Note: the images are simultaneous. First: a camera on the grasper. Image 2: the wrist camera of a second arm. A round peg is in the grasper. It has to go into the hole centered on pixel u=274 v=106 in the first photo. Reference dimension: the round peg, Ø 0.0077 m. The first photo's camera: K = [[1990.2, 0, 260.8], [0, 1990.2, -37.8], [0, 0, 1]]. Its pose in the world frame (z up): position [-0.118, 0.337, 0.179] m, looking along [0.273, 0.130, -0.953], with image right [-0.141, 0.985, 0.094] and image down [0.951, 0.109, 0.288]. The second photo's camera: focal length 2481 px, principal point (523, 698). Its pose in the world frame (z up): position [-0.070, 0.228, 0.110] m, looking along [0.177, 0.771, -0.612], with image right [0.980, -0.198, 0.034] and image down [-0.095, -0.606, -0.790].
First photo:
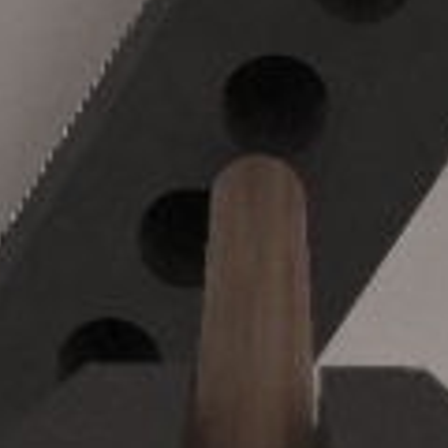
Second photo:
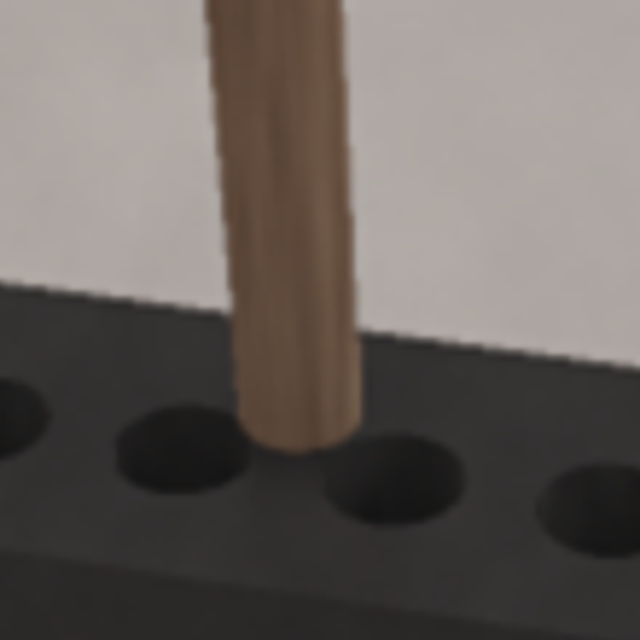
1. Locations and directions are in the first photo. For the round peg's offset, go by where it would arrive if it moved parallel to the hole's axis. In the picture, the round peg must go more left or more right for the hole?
More right
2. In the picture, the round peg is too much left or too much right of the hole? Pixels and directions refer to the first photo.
Too much left
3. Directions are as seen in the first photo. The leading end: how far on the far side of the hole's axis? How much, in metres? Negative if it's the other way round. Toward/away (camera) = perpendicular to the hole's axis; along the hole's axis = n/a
0.0073
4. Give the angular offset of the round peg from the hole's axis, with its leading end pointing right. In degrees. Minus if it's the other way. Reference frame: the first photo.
0
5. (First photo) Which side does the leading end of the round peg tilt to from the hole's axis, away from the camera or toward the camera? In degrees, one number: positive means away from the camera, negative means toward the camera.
0
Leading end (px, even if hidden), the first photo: (258, 196)
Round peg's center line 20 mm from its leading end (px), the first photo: (256, 291)
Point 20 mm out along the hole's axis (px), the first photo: (275, 190)
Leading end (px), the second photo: (301, 422)
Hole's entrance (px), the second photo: (184, 449)
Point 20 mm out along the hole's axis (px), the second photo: (154, 173)
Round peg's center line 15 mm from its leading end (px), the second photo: (288, 218)
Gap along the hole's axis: 0.0013 m
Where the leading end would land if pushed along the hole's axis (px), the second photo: (302, 439)
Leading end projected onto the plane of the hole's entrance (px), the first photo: (258, 190)
